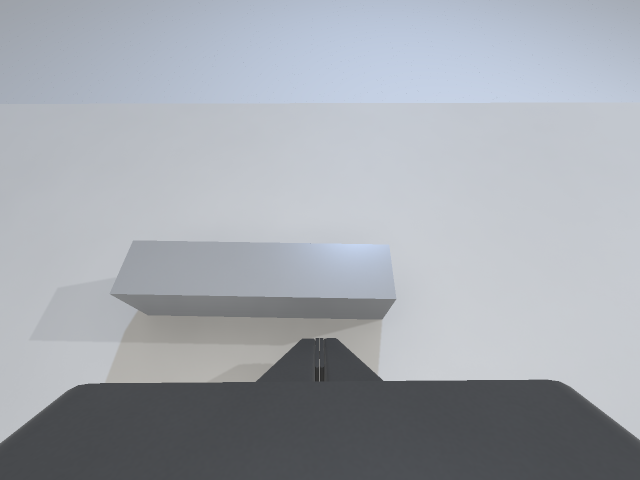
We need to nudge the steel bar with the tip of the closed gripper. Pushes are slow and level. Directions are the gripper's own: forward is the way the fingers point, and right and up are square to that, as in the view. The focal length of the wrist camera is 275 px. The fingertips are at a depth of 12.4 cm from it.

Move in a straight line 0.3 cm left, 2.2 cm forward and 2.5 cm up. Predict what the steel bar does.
It slides, and turns counterclockwise by about 15° (seen from above).

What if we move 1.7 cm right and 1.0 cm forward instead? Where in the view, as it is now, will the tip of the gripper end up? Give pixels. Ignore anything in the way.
[353, 333]

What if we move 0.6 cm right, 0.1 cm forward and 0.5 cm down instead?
[333, 353]
